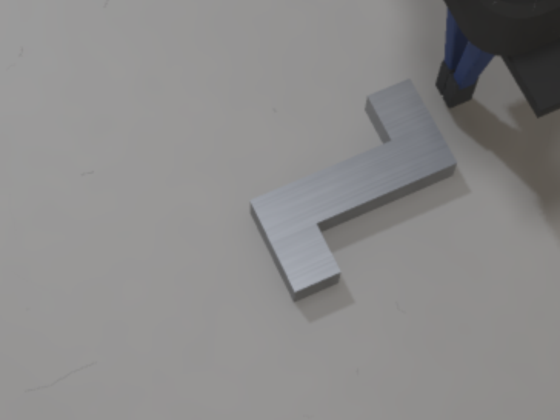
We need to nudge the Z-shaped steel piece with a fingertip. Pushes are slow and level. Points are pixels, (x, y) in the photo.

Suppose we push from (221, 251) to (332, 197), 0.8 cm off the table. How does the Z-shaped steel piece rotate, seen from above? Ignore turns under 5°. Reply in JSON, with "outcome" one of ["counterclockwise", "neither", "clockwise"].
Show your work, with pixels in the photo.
In the photo, it goes mostly right.
The center of mass is at (353, 187).
The push's line passes through the center of mass.
Pushing right, through the center of mass, slides it with almost no turn.
Answer: {"outcome": "neither"}
